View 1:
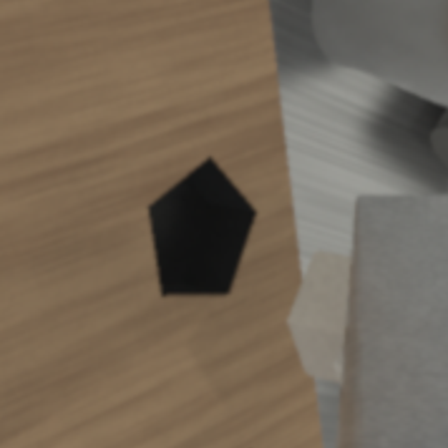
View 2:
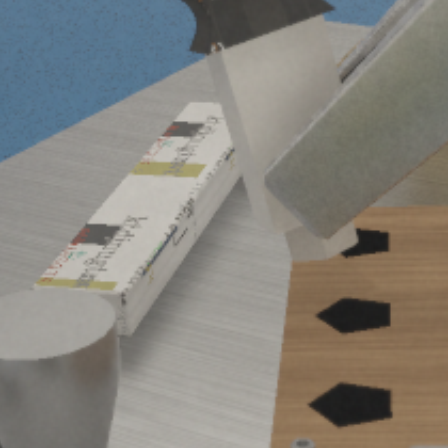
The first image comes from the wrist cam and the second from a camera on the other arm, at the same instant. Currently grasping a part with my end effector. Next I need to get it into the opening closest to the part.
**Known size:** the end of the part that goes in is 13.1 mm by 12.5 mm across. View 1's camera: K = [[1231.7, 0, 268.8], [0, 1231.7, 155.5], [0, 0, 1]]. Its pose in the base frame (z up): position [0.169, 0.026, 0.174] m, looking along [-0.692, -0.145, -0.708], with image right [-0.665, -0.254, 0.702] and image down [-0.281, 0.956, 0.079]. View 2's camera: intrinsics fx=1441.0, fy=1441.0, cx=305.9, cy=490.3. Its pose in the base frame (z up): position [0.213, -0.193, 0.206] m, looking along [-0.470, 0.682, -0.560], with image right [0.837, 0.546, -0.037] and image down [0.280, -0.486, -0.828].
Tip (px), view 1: x=318, y=308
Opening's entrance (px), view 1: x=202, y=233
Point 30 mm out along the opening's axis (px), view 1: x=432, y=275
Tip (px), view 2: x=325, y=249
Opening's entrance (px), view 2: x=356, y=315
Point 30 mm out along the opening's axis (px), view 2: x=353, y=165
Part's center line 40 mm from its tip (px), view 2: x=265, y=43
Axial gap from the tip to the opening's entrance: 10 mm
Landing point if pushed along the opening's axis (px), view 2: x=326, y=295
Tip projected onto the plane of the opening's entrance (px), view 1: x=253, y=293

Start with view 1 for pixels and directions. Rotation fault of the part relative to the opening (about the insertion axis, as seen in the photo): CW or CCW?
CCW

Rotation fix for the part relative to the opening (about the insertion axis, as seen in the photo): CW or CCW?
CW

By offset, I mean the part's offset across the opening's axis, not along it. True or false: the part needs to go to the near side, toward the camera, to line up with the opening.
True

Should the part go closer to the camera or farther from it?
Closer

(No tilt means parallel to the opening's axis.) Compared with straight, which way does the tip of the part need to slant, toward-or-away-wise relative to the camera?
Away from the camera

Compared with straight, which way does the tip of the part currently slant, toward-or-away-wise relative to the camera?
Toward the camera

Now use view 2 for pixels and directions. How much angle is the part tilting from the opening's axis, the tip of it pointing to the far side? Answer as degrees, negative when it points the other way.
-7.3

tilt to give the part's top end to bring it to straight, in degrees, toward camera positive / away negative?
+7.3°
